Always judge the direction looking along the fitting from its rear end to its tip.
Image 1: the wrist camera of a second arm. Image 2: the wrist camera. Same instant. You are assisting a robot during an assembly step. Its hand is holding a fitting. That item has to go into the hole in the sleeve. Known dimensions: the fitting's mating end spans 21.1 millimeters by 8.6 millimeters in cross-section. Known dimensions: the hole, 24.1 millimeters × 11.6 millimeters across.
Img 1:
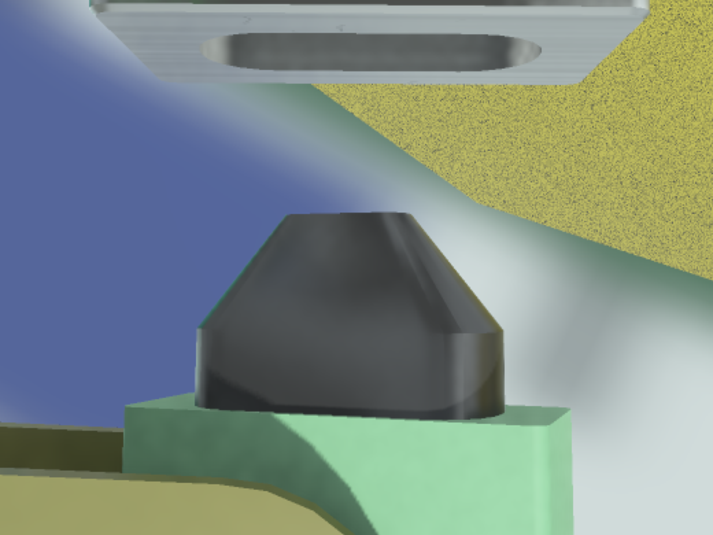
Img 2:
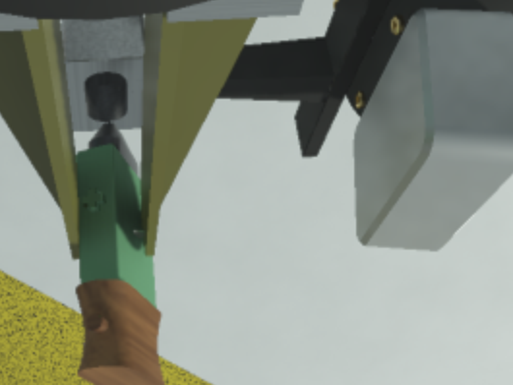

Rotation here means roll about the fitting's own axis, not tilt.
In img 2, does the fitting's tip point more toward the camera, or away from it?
Away

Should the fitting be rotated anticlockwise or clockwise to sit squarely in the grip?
Clockwise
